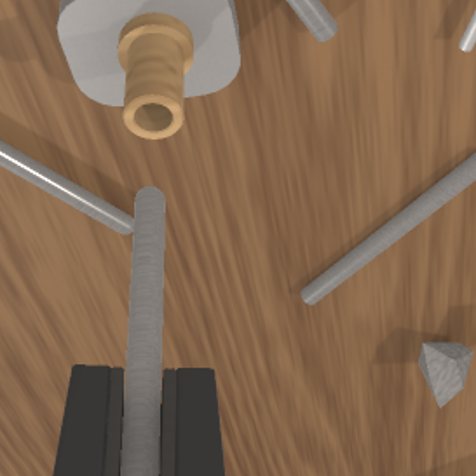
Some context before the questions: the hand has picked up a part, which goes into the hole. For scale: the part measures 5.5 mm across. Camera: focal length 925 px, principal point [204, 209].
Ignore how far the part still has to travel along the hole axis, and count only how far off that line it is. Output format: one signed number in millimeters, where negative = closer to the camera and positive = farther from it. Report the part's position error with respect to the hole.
0.7
